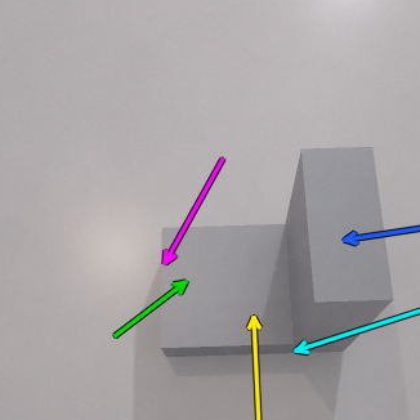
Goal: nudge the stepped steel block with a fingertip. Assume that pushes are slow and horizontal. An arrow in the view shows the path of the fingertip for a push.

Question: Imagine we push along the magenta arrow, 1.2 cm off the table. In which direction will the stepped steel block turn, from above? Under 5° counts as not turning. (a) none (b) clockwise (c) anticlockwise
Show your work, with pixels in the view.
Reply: The push goes from (222, 159) to (165, 262).
In the view, it goes mostly down.
The center of mass is at (286, 274). Projected to the push's height, it's at (283, 285).
The push's line passes left of the center of mass.
Pushing down, left of the center of mass, turns it counterclockwise.
Answer: c
